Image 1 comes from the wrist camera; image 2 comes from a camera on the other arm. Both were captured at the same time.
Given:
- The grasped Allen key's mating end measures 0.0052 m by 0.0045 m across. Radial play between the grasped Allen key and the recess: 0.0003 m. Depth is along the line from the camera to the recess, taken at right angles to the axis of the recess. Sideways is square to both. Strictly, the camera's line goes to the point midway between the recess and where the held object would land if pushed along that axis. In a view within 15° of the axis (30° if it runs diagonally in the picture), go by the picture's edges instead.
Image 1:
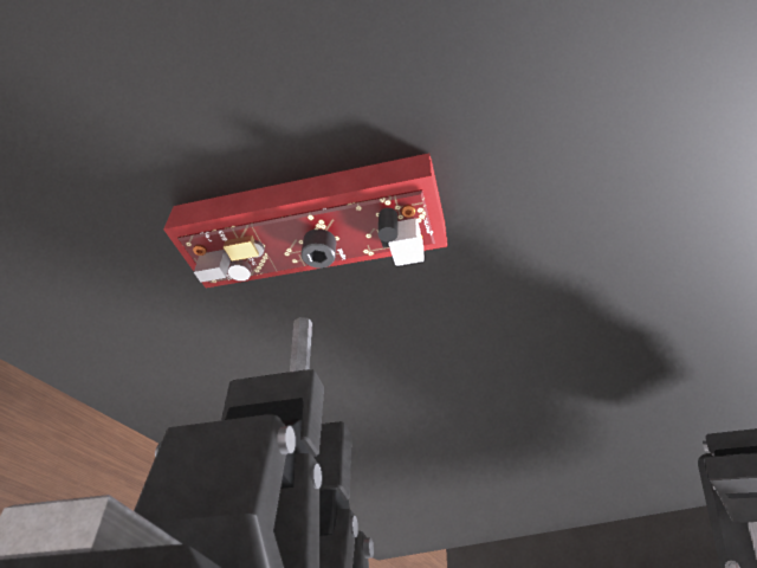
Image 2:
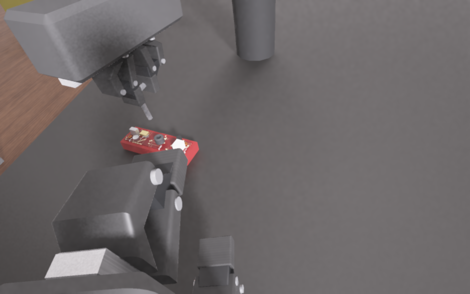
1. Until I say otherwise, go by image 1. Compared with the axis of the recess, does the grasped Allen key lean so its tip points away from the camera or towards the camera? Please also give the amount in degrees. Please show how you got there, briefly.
Tip at [303, 320]
10 mm back along its center line: [300, 352]
If it were straight, that would be at [299, 350]
The difference has a component of 2.6 px away from the camera
At about 2.17 px/mm, that's 2.6 / 2.17 = 1.2 mm
Its back end leans asin(1.2 / 10) = 7° that way, so its tip points towards the camera
Answer: 7° towards
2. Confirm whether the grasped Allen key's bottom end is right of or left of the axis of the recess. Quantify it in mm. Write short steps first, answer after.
Tip at [303, 320], recess at [317, 256]
Gap along the axis ≈ 25.6 mm
Pushed straight in, it lands at [311, 257]
Its miss has a component of 5.9 px left
Scale that way ≈ 3.22 px/mm
Offset = 5.9 / 3.22 = 1.8 mm
Answer: 1.8 mm left
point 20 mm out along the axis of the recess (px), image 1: [311, 305]
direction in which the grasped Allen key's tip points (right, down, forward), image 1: [-0.02, -0.81, 0.58]
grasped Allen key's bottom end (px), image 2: [150, 118]
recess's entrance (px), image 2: [158, 137]
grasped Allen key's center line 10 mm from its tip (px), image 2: [146, 111]
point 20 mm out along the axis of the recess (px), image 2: [153, 123]
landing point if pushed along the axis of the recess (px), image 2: [157, 136]
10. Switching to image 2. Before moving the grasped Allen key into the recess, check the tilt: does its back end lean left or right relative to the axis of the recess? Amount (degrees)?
6° left
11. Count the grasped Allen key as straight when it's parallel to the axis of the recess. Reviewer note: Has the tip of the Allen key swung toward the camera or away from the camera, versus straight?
The tip has swung 5° away from the camera.
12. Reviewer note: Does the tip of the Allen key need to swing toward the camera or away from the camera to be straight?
The tip needs to swing 5° toward the camera.
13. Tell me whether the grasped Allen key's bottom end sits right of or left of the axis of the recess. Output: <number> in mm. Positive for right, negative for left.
-1.0
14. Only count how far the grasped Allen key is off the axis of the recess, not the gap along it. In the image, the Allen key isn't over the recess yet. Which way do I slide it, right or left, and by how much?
Right, 1.0 mm
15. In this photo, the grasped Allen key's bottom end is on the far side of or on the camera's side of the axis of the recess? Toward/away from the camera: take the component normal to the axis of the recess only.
far side
